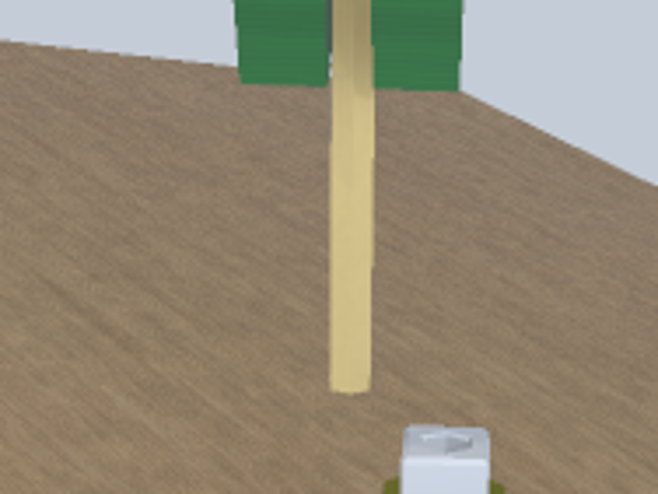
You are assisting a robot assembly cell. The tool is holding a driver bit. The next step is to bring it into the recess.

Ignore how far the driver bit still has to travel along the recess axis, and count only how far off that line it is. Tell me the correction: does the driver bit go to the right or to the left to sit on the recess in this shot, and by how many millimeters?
To the right, 7.1 millimeters
